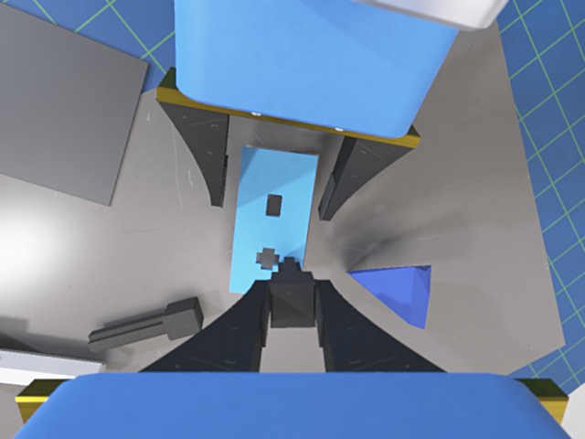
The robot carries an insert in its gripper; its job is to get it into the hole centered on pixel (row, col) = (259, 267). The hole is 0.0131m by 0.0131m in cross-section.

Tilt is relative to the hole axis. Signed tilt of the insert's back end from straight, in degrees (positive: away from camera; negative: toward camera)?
-8°
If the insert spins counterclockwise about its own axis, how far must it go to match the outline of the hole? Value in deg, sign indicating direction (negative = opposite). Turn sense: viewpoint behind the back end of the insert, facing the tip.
-7
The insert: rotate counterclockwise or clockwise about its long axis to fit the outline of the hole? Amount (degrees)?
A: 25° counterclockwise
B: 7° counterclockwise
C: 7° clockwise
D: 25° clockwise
C
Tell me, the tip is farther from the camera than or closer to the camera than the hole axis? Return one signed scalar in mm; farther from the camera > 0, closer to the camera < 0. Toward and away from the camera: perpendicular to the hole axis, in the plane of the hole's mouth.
2.8
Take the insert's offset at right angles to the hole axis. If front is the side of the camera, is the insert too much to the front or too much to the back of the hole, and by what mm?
Too much to the back, 2.8 mm.
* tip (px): (288, 266)
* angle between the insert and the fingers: 13°
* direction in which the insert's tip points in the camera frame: [-0.03, -0.07, 1.00]
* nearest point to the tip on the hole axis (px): (267, 260)
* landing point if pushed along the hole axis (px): (288, 265)
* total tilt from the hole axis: 8°
